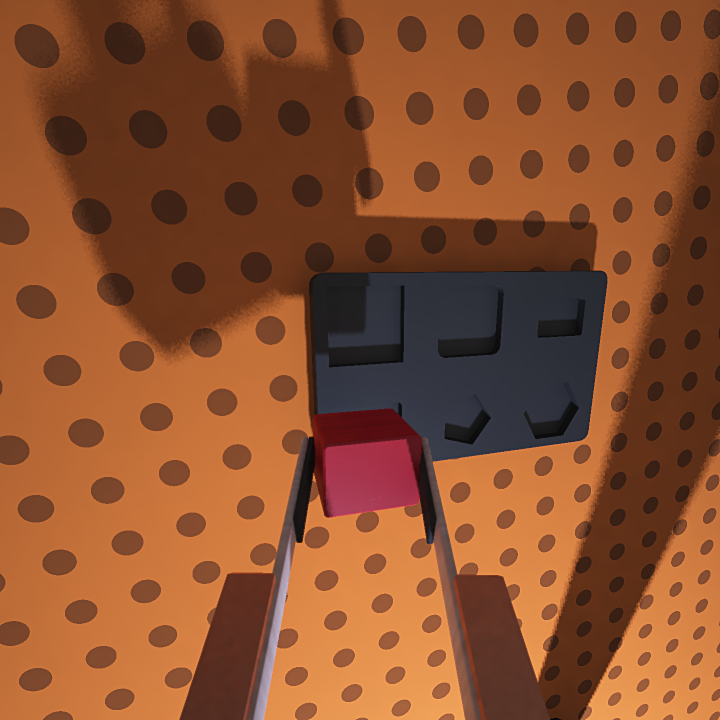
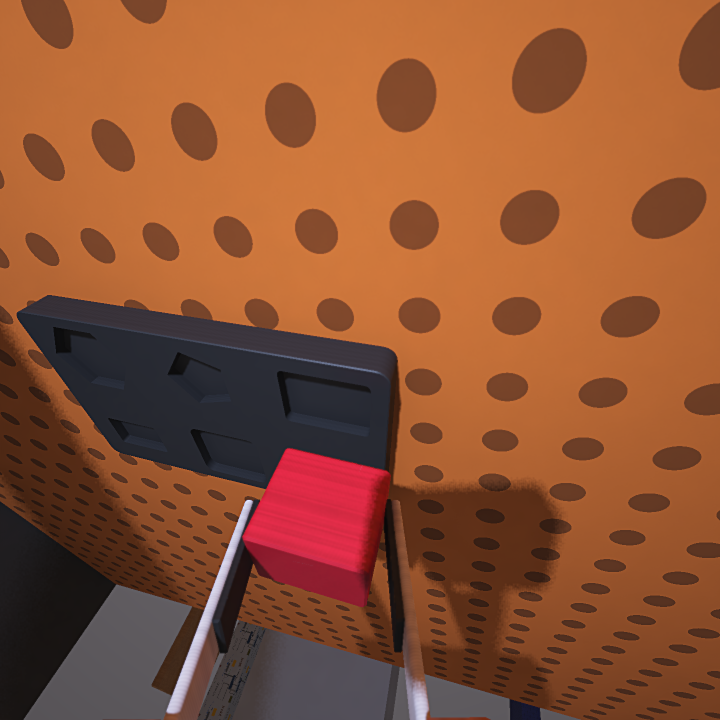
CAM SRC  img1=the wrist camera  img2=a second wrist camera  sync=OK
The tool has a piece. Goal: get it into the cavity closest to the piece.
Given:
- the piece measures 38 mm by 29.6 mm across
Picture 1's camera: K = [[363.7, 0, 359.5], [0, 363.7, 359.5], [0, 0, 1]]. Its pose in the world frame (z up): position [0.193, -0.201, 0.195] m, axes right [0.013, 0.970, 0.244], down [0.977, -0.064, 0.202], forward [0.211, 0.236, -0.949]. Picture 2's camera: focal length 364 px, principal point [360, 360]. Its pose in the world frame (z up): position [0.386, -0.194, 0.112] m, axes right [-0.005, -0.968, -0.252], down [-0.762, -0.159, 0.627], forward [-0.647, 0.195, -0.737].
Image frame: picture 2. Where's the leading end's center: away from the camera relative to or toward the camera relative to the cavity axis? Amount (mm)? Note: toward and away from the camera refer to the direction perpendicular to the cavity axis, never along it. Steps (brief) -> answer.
Picture 2: leading end at [338, 481], cavity at [324, 405]
Picture 1: leading end at [354, 441], cavity at [367, 432]
Let g be the gap along the axis, d the offset away from picture 2's camera, and s the offset to the right in picture 2
s ≈ 15.8 mm
In picture 2 it looks 23.4 mm out along the axis: 0.78 g + 0.63 d - 0.04 s = 23.4
In picture 1 it looks -0.2 mm out along the axis: 0.46 g - 0.6 d - 0.65 s = -0.2
Solving: g = 27.4 mm, d = 4.2 mm
=> away, 4.2 mm
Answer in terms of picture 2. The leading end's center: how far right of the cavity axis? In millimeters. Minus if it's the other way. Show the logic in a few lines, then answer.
Leading end at [338, 481], cavity at [324, 405]
Gap along the axis ≈ 27.3 mm
Pushed straight in, it lands at [357, 425]
Its miss has a component of 37.6 px right
Scale that way ≈ 2.38 px/mm
Offset = 37.6 / 2.38 = 15.8 mm
=> 15.8
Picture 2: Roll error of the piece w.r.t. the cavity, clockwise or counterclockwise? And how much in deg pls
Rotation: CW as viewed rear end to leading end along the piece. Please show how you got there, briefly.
Across its leading end, its midline runs from [292, 469] to [386, 493]
Matched to the cavity, that would run from [292, 470] to [386, 492]
So it's rolled about 1° clockwise
=> clockwise, 1°
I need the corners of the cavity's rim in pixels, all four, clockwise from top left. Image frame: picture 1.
[331, 408], [402, 401], [401, 453], [333, 462]
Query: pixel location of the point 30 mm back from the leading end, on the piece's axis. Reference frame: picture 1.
[372, 473]
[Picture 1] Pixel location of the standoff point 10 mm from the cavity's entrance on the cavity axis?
[373, 439]
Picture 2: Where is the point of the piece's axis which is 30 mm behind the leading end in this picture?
[309, 566]
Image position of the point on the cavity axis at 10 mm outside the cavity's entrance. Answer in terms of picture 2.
[316, 423]
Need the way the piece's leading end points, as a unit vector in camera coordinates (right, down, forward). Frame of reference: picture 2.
[0.25, -0.63, 0.74]
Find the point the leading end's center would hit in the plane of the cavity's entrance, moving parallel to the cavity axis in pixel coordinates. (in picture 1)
[342, 419]
